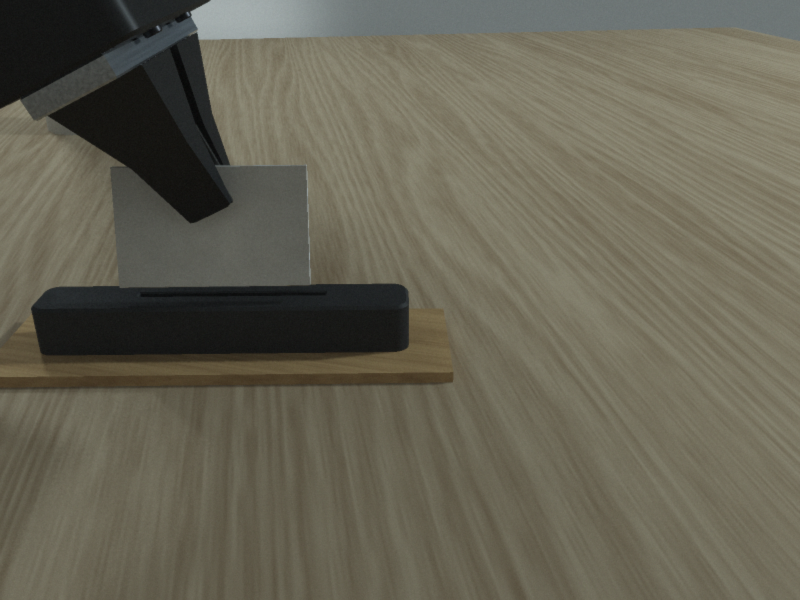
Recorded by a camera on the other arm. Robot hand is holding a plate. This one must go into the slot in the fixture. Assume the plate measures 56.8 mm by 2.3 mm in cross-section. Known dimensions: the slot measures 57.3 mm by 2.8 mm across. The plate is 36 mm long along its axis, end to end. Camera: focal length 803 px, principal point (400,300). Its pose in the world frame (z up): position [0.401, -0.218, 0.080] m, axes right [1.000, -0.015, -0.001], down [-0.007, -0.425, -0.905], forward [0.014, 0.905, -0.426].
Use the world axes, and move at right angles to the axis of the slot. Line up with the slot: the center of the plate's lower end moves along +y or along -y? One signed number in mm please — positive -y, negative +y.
-5
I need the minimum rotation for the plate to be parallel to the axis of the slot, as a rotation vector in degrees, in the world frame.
[14, 0, 0]
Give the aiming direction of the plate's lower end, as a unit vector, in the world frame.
[0.00, -0.25, -0.97]
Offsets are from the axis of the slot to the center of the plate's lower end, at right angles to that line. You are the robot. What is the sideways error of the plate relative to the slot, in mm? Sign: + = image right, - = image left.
-5 mm
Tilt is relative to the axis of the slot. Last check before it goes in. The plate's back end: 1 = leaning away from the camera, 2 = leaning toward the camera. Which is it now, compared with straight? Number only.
1
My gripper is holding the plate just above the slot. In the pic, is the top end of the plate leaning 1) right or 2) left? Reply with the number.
1
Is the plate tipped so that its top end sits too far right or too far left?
right
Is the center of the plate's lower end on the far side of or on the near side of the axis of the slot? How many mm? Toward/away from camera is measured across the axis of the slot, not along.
4 mm to the near side
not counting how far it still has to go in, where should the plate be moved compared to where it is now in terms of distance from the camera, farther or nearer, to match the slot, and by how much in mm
farther, 4 mm
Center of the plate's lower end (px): (215,286)
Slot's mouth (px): (232,293)
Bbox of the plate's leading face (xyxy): [119, 284, 310, 287]
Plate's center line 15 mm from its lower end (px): (213,236)
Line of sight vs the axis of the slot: 66 deg
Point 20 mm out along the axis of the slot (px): (226,232)
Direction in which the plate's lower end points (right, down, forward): [0.01, 0.98, 0.19]
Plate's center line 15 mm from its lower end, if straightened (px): (210,239)
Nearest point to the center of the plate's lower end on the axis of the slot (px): (231,279)
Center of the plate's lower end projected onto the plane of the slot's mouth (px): (217,300)
